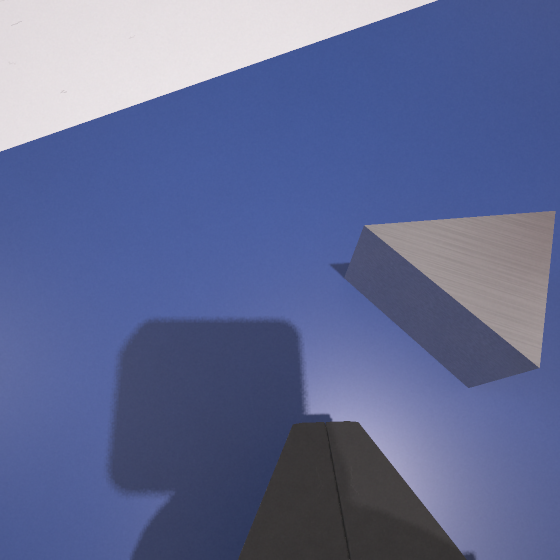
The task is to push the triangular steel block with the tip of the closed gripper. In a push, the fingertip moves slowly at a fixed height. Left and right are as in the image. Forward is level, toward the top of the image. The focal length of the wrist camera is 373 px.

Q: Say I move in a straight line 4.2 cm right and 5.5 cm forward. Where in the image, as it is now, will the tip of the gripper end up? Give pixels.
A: (459, 223)

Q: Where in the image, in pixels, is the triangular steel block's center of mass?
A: (454, 288)

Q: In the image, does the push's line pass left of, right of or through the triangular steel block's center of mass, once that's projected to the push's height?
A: Left of it

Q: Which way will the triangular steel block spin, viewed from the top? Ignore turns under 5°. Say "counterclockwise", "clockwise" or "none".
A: clockwise
